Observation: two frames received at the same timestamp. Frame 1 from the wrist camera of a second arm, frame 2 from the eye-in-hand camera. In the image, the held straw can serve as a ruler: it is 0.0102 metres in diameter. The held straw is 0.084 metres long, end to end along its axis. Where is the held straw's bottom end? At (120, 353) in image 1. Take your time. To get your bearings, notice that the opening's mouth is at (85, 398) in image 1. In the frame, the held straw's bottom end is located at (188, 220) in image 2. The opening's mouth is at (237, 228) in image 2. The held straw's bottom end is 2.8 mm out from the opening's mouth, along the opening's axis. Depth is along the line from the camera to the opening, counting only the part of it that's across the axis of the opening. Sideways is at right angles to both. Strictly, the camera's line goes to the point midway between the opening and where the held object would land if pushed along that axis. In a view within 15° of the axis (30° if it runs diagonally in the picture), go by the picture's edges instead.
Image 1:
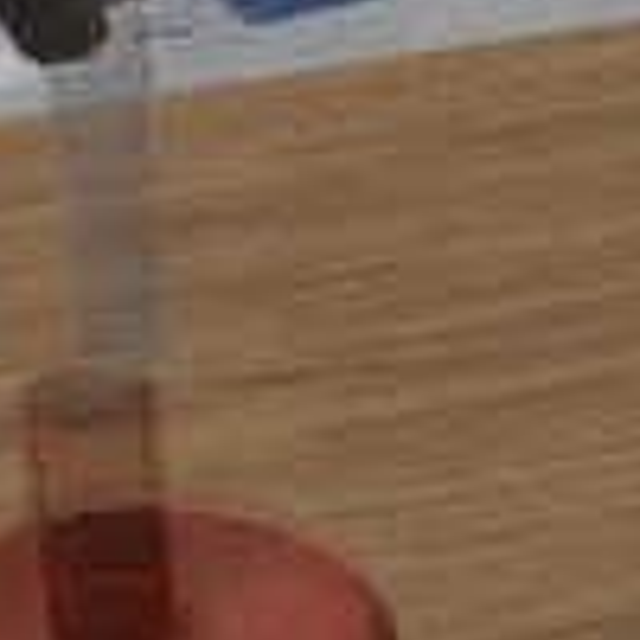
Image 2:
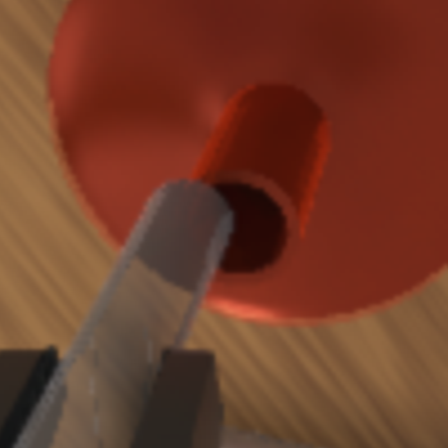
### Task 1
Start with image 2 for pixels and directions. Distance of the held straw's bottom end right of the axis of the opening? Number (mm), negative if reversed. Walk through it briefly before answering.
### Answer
Tip at (188, 220), opening at (237, 228)
Gap along the axis ≈ 2.8 mm
Pushed straight in, it lands at (192, 210)
Its miss has a component of 47.9 px left
Scale that way ≈ 8.46 px/mm
Offset = 47.9 / 8.46 = 5.7 mm
=> -5.7
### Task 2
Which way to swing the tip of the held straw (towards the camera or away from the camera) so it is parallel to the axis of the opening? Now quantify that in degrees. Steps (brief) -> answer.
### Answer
Tip at (188, 220)
50 mm back along its center line: (90, 429)
If it were straight, that would be at (82, 445)
The difference has a component of 17.6 px towards the camera
At about 9.13 px/mm, that's 17.6 / 9.13 = 1.9 mm
Its back end leans asin(1.9 / 50) = 2° that way, so its tip points away from the camera
=> Towards, 2°
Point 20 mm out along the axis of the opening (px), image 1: (66, 236)
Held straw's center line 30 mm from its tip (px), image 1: (101, 108)
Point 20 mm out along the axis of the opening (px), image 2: (206, 304)
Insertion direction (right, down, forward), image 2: [0.02, -0.46, 0.89]
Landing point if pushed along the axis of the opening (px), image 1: (122, 375)
